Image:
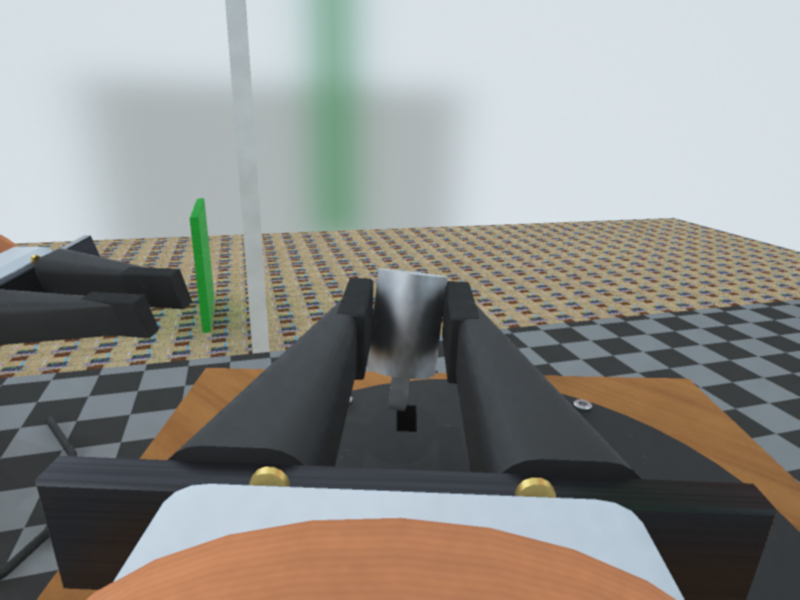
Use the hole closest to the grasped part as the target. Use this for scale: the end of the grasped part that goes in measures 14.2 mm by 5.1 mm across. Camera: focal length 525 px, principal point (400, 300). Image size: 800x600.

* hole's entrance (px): (406, 417)
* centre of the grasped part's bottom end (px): (397, 404)
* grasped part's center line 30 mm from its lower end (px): (409, 303)
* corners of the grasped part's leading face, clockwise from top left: (390, 397), (404, 399), (404, 411), (389, 409)
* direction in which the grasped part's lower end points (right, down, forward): [-0.12, 0.99, 0.08]
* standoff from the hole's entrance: 14 mm
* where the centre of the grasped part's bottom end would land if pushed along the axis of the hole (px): (395, 443)

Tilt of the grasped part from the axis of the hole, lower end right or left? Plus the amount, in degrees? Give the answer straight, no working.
left, 5.0°

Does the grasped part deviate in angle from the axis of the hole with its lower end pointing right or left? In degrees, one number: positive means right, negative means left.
-5.0

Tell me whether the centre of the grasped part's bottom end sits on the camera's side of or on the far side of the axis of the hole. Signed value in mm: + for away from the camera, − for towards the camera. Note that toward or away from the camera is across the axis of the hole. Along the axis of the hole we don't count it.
-14

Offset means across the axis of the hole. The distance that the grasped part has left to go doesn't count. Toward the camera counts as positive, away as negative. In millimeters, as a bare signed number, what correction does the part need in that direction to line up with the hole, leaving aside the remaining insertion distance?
-14

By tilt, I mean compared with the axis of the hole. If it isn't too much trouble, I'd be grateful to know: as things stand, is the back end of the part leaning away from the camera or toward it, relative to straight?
Away

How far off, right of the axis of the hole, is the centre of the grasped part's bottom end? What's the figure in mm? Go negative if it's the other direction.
-3

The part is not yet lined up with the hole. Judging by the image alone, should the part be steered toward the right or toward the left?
Toward the right

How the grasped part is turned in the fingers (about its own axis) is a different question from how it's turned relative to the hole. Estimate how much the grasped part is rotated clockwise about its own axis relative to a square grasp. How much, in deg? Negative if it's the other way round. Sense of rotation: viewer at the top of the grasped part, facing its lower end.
-0.7

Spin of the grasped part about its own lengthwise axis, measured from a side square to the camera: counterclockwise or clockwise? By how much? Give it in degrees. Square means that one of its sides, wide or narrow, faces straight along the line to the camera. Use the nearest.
counterclockwise, 1.2°
